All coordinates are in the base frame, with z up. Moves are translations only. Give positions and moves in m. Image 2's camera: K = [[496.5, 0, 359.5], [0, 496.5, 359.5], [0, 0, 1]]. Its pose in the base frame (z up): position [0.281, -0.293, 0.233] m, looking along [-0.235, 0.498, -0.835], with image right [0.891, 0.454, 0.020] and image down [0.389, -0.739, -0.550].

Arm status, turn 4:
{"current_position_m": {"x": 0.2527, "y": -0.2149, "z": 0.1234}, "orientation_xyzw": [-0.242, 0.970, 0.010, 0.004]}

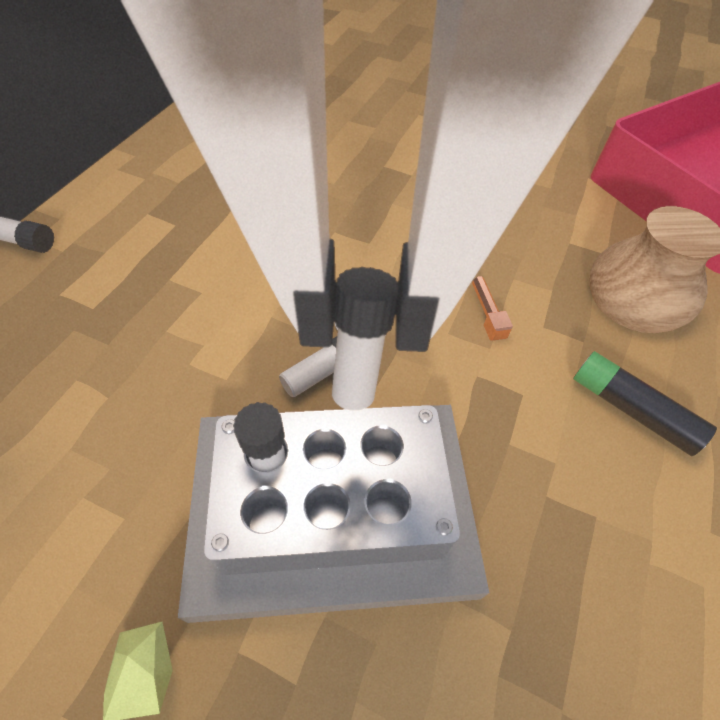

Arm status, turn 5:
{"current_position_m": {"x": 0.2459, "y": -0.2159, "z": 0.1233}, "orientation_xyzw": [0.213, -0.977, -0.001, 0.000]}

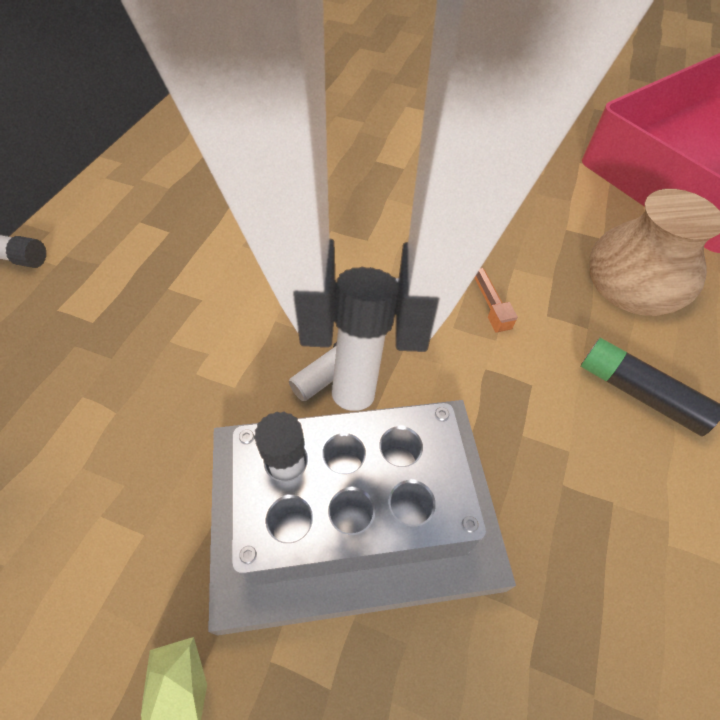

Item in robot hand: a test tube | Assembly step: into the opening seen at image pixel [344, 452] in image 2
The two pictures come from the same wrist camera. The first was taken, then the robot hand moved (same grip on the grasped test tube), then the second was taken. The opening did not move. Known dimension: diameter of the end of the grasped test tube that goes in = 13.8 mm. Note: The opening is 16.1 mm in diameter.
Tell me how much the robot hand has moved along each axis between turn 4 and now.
{"x": -0.0068, "y": -0.0010, "z": -0.0001}
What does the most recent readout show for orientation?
[0.213, -0.977, -0.001, 0.000]
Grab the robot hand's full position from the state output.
{"x": 0.2459, "y": -0.2159, "z": 0.1233}
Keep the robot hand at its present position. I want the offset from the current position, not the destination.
{"x": 0.0000, "y": 0.0000, "z": 0.0000}
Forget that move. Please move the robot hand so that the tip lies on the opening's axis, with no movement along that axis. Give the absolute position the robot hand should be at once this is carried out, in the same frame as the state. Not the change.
{"x": 0.2439, "y": -0.2188, "z": 0.1233}
